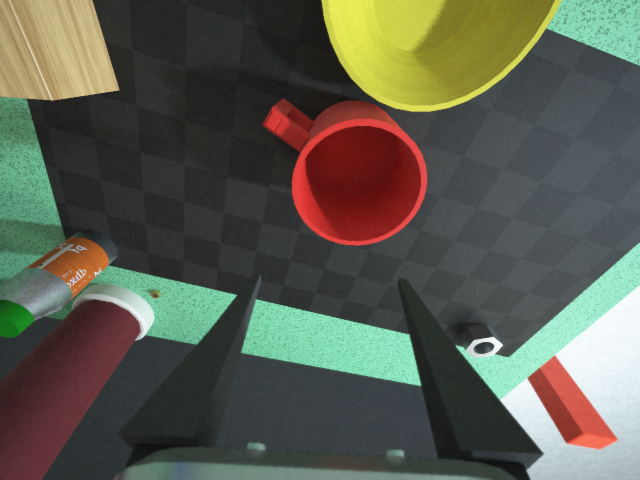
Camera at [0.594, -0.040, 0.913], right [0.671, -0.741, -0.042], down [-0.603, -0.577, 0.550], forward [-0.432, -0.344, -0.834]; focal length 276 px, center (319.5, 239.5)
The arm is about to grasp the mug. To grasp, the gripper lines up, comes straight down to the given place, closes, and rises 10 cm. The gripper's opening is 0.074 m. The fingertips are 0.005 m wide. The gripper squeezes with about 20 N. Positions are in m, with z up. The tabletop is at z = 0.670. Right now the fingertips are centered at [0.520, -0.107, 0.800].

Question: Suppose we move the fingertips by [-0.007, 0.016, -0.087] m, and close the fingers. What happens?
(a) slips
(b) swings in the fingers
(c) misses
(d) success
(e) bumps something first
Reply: d

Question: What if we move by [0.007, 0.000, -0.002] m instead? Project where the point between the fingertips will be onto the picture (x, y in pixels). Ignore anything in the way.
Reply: [338, 269]

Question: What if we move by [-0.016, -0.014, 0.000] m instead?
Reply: [327, 307]

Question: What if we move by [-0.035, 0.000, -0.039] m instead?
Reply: [296, 269]

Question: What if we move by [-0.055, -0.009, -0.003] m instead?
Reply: [280, 329]

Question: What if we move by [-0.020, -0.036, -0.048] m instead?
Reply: [346, 275]

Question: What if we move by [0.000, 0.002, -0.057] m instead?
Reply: [327, 223]

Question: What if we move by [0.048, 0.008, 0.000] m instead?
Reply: [388, 212]

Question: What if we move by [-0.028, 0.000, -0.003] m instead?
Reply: [295, 301]
